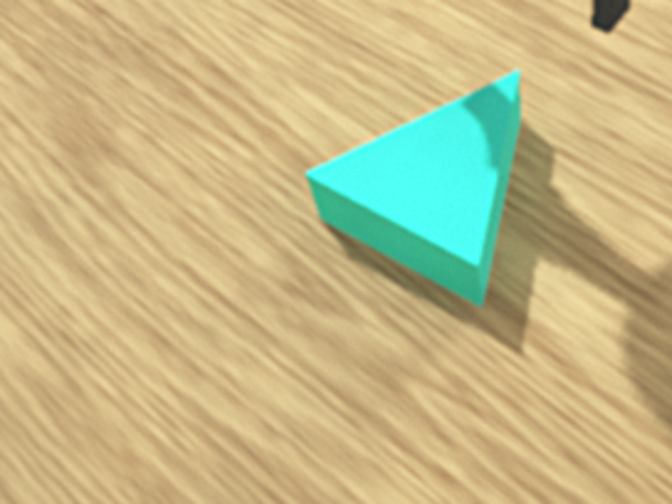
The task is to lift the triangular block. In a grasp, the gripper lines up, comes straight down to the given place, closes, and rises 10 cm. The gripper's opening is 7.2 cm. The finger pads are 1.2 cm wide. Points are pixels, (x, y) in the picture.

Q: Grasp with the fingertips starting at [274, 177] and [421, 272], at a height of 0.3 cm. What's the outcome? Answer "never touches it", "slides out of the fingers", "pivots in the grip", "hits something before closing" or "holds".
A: hits something before closing
